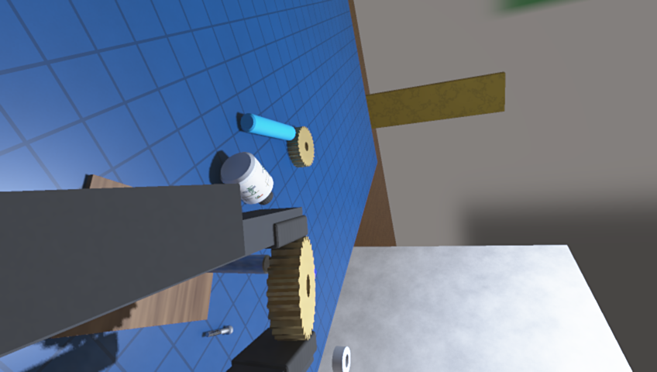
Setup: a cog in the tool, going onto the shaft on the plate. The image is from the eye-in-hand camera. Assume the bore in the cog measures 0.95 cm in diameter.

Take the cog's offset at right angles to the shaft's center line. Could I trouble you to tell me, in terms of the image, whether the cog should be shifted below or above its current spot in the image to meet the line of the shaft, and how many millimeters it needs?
Above, 9.4 mm
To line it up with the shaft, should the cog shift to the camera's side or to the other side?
the other side
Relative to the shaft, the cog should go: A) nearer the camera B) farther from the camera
B
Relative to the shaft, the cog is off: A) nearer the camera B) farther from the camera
A
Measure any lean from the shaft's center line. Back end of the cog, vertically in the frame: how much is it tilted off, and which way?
3.3°, up
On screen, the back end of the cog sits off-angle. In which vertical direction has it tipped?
Up
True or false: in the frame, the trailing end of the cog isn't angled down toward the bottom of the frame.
True
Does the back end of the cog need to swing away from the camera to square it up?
No
